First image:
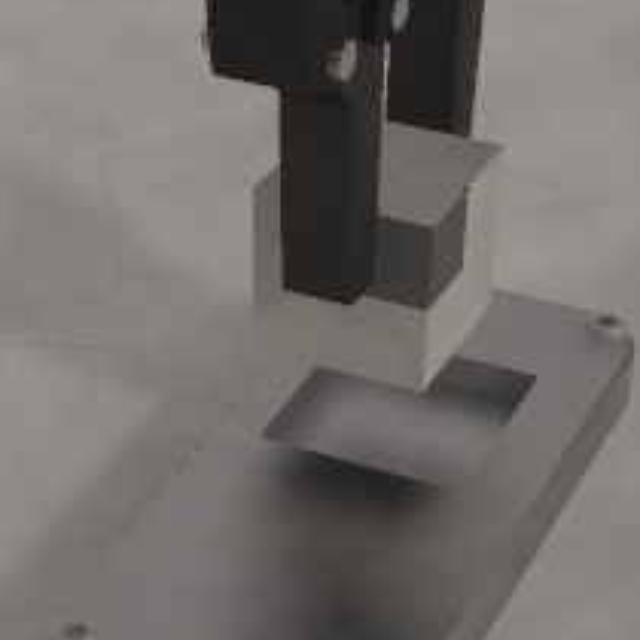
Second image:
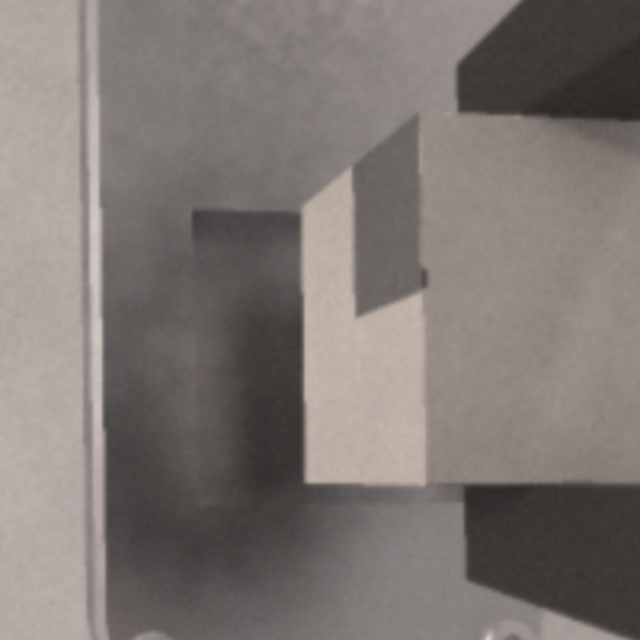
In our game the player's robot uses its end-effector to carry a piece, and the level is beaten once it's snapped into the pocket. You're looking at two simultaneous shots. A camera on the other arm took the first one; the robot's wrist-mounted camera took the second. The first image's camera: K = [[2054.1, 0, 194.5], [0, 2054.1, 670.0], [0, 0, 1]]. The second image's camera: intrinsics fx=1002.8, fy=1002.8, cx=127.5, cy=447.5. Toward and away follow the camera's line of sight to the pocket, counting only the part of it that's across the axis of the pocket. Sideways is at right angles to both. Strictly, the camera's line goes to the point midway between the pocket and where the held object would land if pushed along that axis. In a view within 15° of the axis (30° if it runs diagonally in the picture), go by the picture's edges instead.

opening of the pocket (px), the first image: [401, 405]
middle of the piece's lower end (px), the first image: [372, 327]
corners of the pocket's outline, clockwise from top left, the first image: [347, 328], [539, 376], [461, 492], [259, 436]
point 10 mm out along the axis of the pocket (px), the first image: [404, 346]
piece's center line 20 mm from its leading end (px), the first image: [379, 196]
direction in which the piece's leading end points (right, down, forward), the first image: [0.01, 0.76, 0.65]
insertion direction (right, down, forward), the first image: [0.03, 0.74, 0.67]
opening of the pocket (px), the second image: [338, 357]
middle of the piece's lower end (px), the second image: [434, 345]
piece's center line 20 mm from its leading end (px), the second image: [557, 310]
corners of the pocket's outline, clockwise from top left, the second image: [192, 209], [470, 217], [481, 502], [198, 506]
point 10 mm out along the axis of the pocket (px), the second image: [376, 341]
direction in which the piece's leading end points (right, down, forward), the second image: [-0.15, 0.03, 0.99]
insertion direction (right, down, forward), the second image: [-0.15, 0.06, 0.99]
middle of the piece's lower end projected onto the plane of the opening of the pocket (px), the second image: [384, 363]
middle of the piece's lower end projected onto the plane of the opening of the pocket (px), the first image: [370, 395]
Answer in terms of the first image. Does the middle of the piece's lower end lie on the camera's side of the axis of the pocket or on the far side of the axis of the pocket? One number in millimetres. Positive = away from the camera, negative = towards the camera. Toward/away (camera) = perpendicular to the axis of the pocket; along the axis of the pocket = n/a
2.4
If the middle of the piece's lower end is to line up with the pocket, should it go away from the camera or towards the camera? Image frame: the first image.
towards
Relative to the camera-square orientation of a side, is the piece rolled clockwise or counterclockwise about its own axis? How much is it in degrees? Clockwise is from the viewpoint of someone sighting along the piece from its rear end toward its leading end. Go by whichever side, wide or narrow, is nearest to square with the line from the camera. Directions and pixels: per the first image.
clockwise, 22°
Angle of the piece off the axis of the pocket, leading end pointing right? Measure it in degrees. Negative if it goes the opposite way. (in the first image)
-1
